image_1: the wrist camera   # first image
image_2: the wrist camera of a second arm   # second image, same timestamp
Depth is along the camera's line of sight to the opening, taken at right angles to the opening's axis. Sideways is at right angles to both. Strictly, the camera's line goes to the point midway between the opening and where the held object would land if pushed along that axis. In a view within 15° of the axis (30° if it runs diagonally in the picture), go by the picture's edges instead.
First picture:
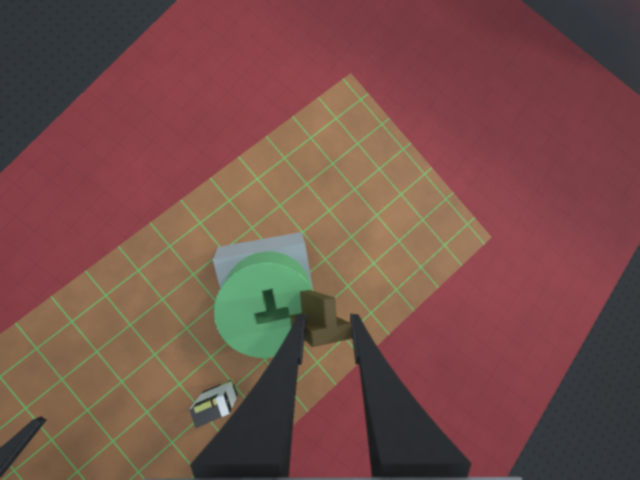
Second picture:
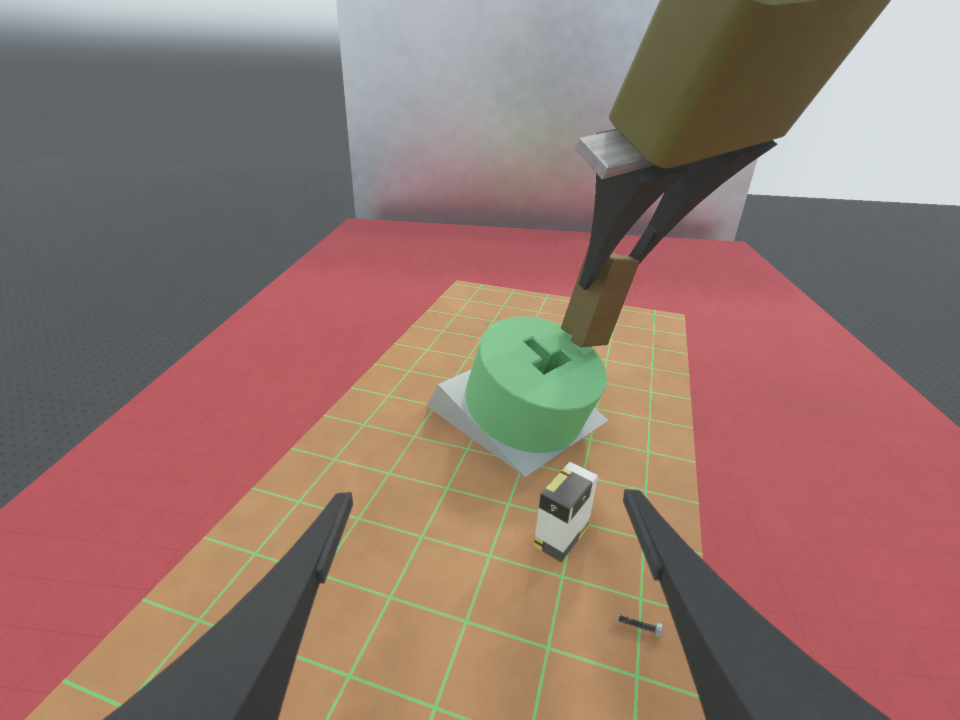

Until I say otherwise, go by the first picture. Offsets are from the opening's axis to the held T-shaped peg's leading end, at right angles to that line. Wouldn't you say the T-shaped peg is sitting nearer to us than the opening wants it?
No
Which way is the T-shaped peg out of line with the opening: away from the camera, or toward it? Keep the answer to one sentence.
It is out of line away from the camera.
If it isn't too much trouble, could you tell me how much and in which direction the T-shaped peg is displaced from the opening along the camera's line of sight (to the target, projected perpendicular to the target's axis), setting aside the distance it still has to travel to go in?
1.6 mm away from the camera
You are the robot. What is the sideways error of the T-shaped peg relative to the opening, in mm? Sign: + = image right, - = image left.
+27.0 mm
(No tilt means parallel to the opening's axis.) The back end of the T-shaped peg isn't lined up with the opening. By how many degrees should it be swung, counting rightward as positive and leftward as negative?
-11.7°
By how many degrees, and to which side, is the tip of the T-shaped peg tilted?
11.7° to the left
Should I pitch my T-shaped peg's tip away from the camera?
No.
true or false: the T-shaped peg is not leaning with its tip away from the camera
false
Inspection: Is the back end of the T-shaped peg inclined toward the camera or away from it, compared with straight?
The back end is inclined 14.2° toward the camera.
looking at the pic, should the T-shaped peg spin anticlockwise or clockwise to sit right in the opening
anticlockwise
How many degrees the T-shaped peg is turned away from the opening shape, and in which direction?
7.1° clockwise
